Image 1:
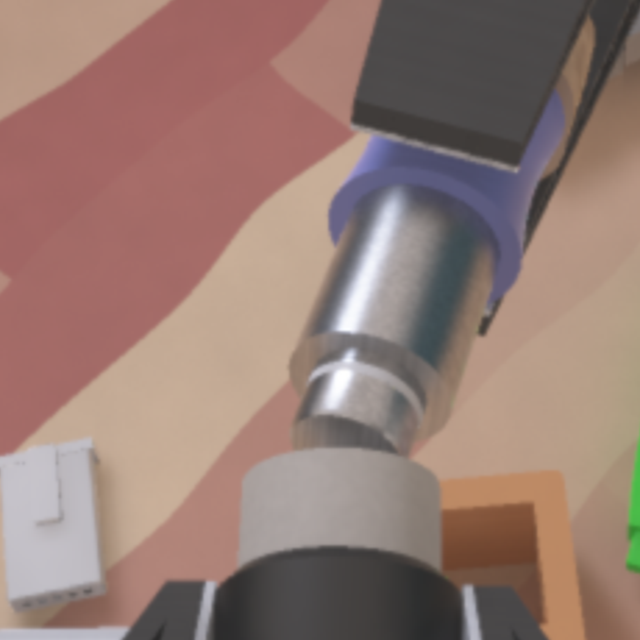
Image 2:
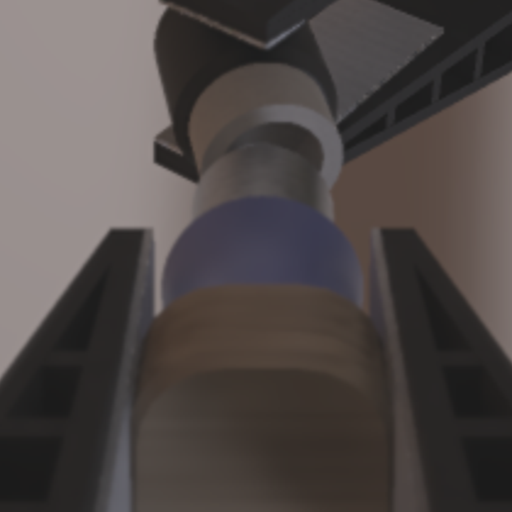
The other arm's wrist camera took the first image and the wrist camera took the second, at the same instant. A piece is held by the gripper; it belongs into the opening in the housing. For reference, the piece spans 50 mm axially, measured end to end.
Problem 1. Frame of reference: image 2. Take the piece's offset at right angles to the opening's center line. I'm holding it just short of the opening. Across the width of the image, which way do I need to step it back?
To the right.
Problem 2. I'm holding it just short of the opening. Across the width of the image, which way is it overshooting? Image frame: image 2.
To the left.
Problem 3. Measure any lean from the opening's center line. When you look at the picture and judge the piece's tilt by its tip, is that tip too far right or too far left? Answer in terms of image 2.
The tip is too far right.
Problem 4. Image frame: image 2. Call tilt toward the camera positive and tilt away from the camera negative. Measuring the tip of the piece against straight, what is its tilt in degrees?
-19°
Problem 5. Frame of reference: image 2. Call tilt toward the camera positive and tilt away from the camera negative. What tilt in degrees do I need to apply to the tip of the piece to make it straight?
+19°
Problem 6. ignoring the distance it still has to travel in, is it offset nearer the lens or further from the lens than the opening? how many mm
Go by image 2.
nearer the lens, 0.8 mm
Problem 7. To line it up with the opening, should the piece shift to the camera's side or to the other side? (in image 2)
the other side
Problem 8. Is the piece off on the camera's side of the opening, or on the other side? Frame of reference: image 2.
the camera's side
